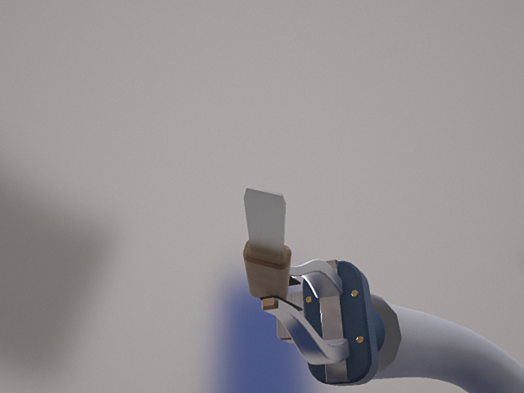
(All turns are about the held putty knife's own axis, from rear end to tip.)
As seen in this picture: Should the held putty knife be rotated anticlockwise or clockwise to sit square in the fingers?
anticlockwise
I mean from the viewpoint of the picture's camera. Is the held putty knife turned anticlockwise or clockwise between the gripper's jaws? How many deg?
clockwise, 17°
